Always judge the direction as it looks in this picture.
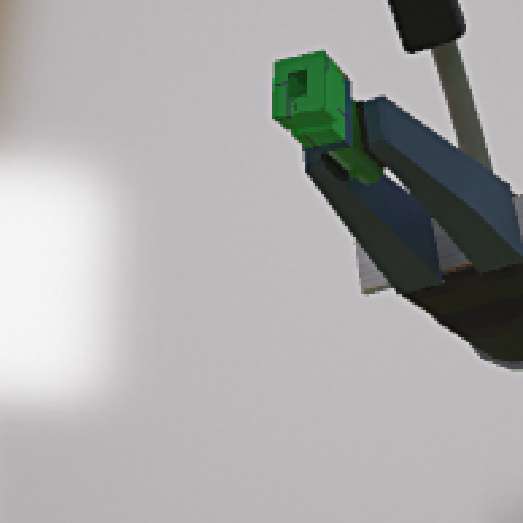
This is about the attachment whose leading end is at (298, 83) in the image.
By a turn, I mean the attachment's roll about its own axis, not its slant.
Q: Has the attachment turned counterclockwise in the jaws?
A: no

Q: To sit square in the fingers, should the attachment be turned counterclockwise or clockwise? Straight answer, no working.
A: counterclockwise
